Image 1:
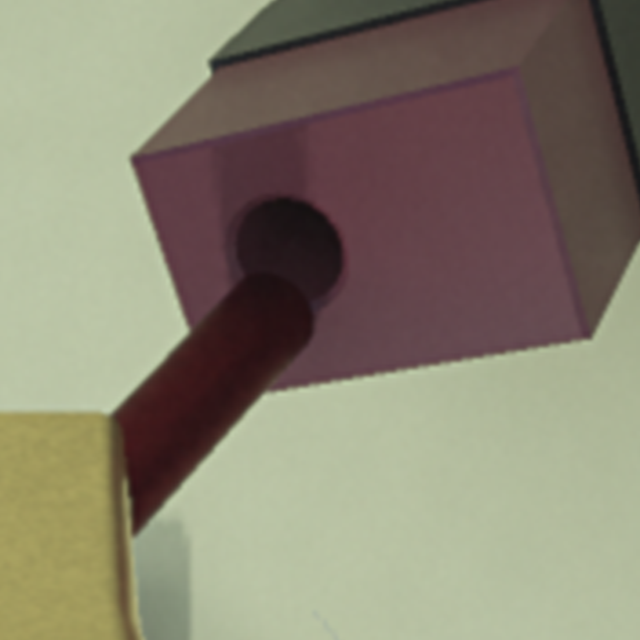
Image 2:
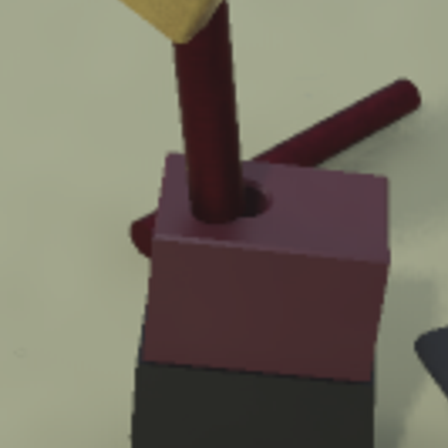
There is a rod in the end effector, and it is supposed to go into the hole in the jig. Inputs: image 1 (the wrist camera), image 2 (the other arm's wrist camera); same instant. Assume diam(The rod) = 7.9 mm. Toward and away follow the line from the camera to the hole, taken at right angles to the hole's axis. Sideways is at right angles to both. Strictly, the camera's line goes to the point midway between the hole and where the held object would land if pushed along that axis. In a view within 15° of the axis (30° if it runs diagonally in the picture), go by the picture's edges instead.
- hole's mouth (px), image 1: (286, 255)
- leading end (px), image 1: (271, 314)
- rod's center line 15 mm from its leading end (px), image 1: (188, 404)
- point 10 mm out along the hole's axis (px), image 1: (246, 304)
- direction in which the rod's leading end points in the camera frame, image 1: [0.52, -0.56, 0.65]
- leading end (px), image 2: (218, 208)
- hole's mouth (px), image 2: (237, 197)
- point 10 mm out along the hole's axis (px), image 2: (243, 140)
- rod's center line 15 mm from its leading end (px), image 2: (209, 122)
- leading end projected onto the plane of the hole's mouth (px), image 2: (217, 212)
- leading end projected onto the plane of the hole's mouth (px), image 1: (275, 310)
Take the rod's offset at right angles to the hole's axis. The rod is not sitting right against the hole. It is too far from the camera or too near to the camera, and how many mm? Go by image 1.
Too far from the camera, by 4.8 mm.
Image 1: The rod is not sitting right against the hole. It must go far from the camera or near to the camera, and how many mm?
Near to the camera, by 4.8 mm.
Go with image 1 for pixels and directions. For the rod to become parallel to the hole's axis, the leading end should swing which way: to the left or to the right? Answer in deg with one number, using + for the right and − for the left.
-3
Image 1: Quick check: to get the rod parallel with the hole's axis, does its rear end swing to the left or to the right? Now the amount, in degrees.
3 deg right
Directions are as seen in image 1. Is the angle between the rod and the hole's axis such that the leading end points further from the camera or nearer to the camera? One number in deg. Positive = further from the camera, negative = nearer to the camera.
-9
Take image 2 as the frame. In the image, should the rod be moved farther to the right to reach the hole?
Yes
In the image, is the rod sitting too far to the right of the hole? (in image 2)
No
